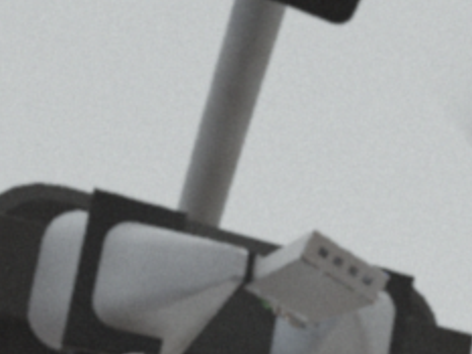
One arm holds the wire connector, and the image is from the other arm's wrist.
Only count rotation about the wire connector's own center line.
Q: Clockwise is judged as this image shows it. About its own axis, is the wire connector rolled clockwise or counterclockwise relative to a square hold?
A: clockwise
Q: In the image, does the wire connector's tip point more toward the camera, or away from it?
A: toward
